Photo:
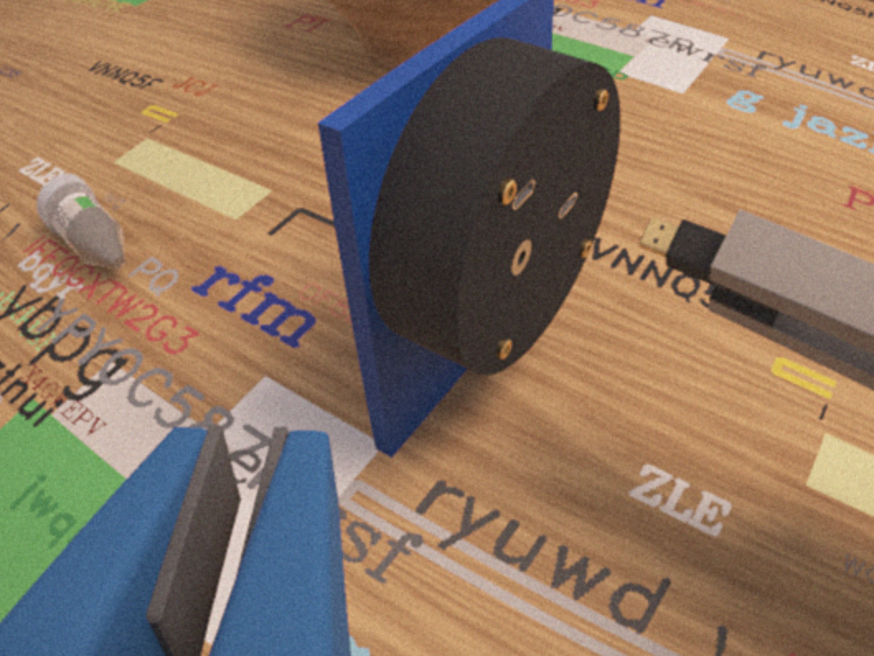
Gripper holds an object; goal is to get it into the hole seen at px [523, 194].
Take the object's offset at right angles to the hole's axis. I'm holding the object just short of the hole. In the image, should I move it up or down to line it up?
down
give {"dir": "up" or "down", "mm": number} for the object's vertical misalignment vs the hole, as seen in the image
{"dir": "up", "mm": 2}
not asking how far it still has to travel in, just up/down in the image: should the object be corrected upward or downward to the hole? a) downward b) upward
a
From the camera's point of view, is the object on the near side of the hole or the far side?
The far side.
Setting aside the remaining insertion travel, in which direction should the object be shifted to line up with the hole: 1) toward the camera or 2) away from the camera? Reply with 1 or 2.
1
